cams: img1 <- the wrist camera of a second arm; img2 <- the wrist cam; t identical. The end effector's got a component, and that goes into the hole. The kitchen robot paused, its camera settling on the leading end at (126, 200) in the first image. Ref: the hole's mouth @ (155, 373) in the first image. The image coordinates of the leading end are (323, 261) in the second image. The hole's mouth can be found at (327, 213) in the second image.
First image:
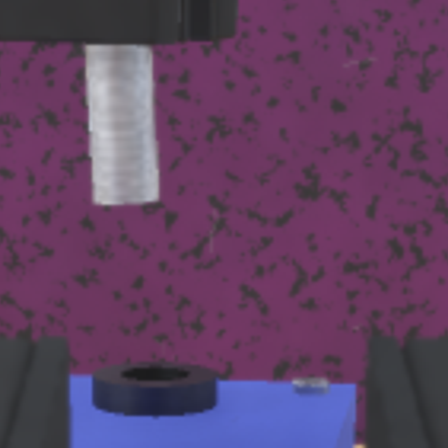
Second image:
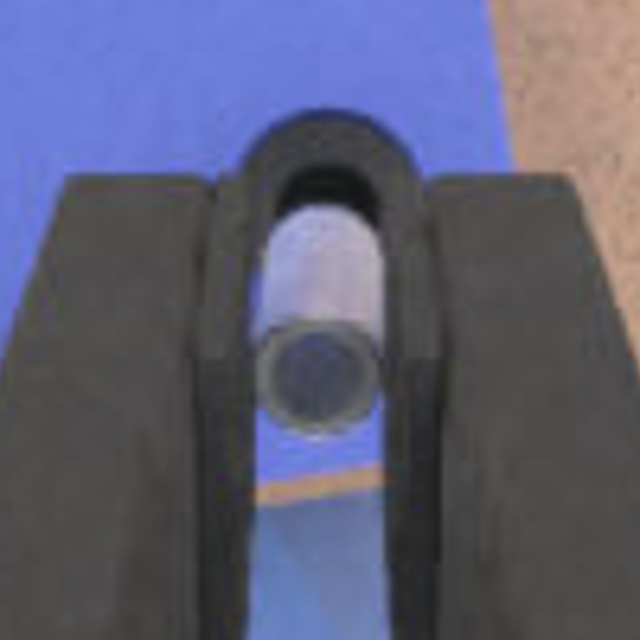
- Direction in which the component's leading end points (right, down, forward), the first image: [0.05, 0.98, 0.21]

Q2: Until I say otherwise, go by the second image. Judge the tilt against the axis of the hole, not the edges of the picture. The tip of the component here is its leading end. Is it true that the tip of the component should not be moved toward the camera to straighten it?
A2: No

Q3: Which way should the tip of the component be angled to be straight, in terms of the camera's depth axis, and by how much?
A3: Toward the camera, 2.9°
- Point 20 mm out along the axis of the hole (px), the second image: (328, 299)
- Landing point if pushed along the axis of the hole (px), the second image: (322, 171)

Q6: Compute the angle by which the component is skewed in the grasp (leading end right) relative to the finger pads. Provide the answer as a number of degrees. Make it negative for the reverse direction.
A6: 0.8
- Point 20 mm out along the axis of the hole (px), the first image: (154, 216)
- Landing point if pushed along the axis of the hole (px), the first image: (127, 372)

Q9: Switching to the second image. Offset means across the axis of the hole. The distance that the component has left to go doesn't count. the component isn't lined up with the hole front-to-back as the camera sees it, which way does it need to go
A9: back, away from the camera

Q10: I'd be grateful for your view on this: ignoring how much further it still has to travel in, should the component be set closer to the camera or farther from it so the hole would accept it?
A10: farther
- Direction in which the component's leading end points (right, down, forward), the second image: [0.01, -0.28, 0.96]
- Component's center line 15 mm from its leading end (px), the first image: (119, 78)
